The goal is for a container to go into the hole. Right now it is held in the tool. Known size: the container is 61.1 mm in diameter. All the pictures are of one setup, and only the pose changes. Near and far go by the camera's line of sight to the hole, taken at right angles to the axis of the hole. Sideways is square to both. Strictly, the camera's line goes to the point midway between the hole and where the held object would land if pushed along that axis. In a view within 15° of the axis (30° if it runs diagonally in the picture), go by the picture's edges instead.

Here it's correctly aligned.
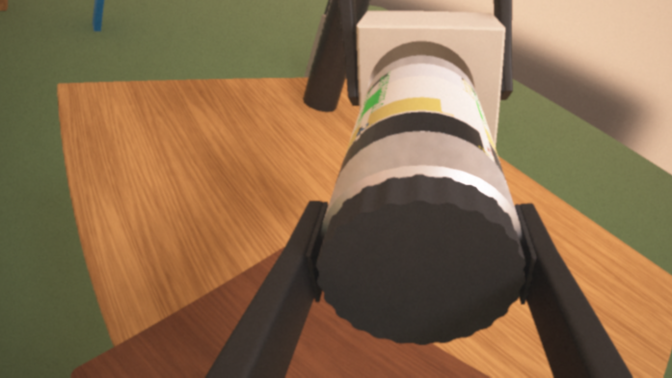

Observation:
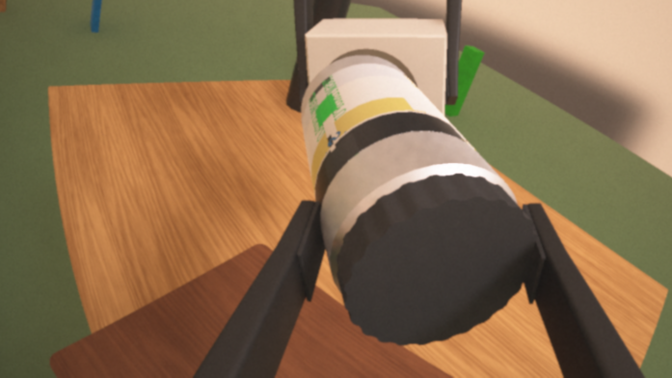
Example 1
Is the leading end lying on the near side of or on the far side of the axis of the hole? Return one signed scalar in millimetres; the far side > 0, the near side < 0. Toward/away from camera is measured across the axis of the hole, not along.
-7.4
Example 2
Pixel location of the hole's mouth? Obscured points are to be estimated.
[367, 99]
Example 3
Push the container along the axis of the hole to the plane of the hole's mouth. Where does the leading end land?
[367, 86]

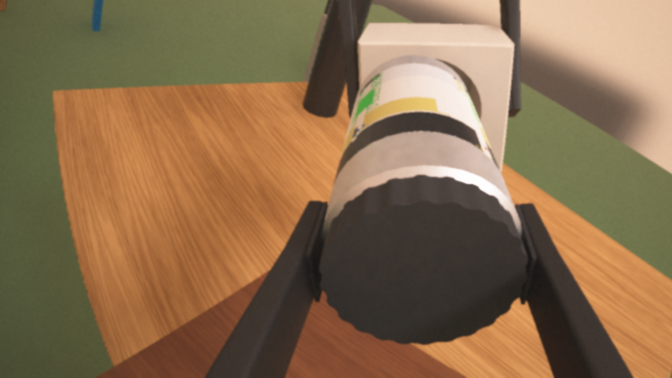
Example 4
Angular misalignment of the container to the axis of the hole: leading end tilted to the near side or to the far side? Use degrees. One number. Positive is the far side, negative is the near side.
0.2
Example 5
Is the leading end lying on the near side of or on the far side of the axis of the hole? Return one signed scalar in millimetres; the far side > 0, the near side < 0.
-6.4
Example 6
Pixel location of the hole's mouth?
[425, 112]
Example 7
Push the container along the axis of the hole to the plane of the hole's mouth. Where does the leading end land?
[413, 101]

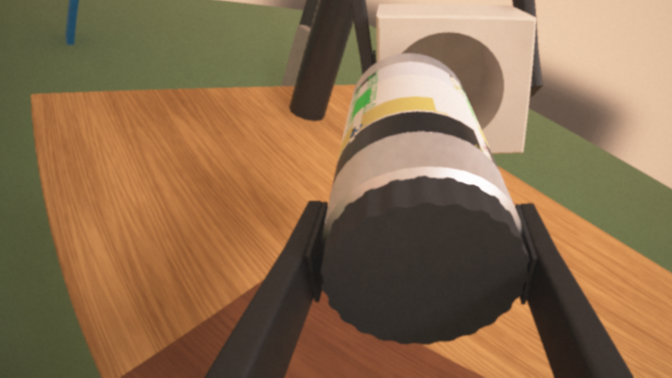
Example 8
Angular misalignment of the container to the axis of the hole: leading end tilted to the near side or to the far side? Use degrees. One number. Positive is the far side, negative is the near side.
-2.1
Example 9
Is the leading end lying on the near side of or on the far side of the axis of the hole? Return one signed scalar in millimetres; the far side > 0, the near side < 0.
3.1
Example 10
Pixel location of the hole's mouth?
[446, 90]
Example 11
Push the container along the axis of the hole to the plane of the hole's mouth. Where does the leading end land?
[408, 105]

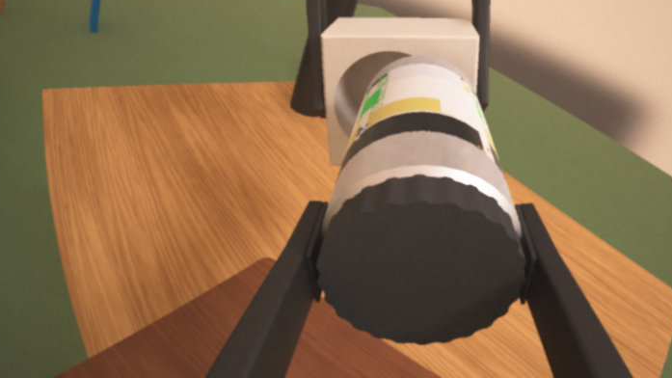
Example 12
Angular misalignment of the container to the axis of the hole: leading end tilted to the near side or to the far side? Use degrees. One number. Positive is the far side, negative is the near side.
0.0
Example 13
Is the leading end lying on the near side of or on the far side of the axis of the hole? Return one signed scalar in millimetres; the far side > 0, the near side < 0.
-3.2
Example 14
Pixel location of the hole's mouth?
[390, 106]
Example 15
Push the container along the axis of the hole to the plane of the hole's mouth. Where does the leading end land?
[420, 103]

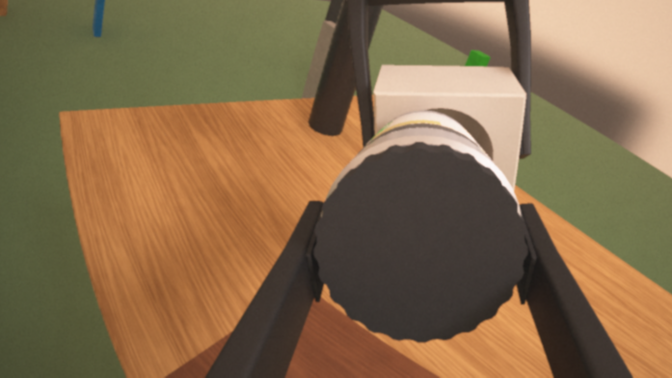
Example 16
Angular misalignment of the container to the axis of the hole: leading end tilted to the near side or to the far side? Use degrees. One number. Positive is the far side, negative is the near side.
18.9
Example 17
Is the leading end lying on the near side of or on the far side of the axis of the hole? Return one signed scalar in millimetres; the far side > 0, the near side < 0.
-2.5
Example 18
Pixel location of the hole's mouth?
[439, 158]
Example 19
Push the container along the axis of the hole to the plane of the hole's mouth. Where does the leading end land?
[423, 155]

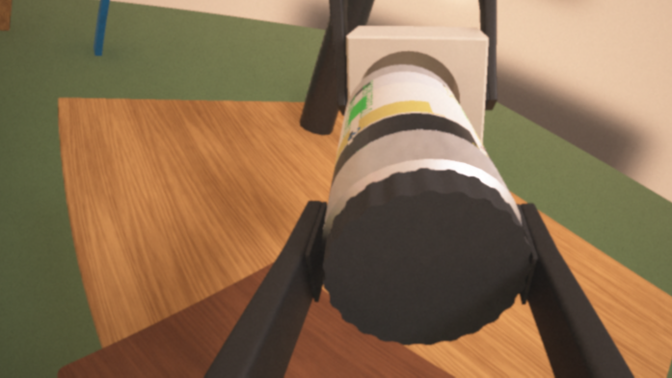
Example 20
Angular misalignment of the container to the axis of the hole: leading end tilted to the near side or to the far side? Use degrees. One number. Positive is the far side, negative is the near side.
-0.6
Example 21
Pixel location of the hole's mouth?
[408, 102]
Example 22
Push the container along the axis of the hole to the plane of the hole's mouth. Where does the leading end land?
[404, 101]

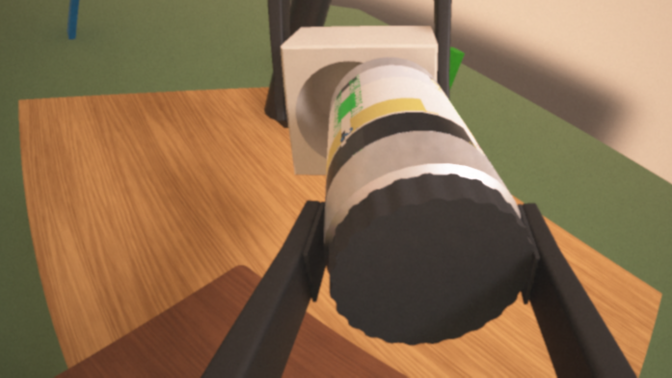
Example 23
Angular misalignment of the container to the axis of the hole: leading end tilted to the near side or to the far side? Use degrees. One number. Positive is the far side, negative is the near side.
1.6
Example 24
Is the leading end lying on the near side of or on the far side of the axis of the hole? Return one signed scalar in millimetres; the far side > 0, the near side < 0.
-9.5
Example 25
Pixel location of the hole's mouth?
[350, 116]
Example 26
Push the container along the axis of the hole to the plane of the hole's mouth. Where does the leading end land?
[387, 106]
